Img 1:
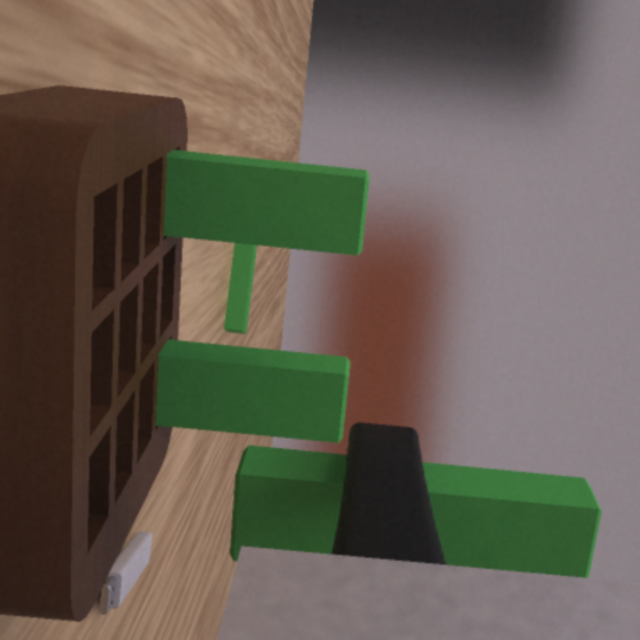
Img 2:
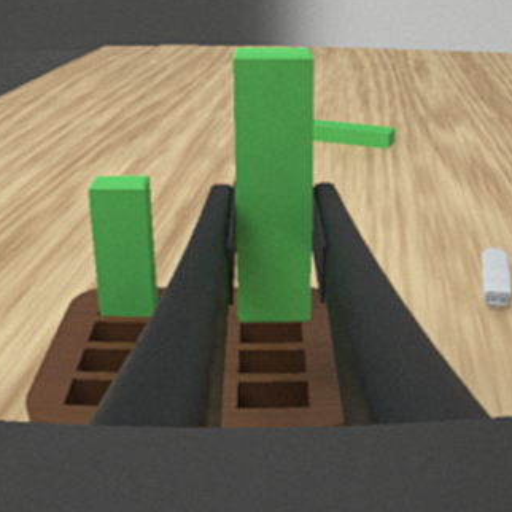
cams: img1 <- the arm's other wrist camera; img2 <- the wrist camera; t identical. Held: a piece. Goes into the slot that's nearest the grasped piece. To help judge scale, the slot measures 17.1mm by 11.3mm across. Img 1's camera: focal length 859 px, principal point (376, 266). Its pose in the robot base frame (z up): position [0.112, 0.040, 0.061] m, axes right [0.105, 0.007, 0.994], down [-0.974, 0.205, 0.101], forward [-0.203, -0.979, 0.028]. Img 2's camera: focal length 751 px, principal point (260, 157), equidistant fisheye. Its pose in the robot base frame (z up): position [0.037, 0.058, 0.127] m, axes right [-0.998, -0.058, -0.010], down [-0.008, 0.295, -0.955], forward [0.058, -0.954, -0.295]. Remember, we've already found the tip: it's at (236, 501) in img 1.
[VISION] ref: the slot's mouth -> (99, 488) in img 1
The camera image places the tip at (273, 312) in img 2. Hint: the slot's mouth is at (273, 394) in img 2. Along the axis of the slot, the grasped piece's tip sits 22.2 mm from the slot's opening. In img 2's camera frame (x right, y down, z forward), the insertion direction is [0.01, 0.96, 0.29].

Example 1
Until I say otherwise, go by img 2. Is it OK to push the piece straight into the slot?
Yes. It's lined up and straight, so guide it straight in.
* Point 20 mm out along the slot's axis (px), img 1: (222, 499)
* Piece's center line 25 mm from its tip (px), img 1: (388, 516)
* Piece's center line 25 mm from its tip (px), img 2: (273, 208)
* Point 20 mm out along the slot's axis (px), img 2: (273, 321)
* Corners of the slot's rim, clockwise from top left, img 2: (237, 381), (308, 380), (310, 407), (236, 408)
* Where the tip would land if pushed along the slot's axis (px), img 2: (273, 394)
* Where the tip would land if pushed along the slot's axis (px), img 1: (99, 488)
